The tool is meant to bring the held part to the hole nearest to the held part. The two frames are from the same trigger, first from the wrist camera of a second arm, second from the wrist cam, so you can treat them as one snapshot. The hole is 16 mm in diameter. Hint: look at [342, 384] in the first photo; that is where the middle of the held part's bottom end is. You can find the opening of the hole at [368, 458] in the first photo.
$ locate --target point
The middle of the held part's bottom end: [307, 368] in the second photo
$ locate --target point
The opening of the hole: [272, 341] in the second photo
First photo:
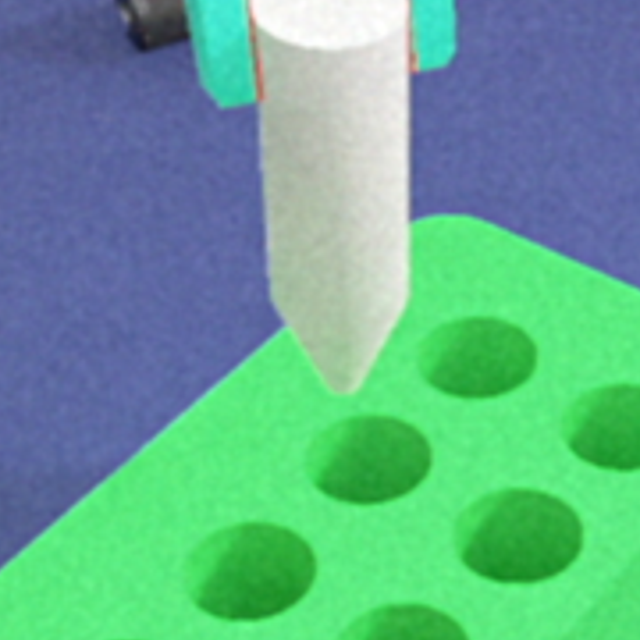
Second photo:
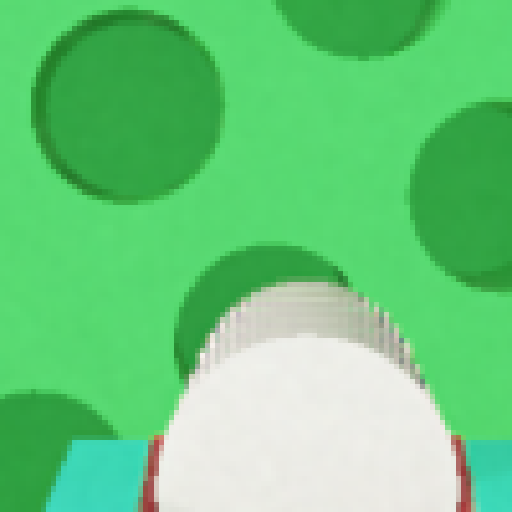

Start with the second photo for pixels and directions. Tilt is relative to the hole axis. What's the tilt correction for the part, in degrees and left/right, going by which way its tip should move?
4° left

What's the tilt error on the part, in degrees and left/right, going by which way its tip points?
4° right

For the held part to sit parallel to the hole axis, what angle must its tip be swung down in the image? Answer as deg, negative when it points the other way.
0

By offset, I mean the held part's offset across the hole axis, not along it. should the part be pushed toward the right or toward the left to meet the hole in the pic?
toward the left

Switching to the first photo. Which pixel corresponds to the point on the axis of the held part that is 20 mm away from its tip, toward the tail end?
[337, 244]

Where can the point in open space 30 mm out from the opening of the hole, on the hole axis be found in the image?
[348, 263]

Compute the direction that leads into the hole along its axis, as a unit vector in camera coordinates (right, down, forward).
[0.01, 0.62, 0.78]

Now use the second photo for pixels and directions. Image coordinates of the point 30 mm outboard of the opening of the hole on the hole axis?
[293, 389]

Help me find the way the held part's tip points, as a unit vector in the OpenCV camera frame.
[0.00, 0.06, 1.00]

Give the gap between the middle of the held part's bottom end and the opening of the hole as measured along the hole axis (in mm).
12.4

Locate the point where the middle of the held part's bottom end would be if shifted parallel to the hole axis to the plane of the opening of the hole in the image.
[297, 350]

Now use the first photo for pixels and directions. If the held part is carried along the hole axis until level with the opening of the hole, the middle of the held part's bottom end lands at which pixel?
[351, 459]
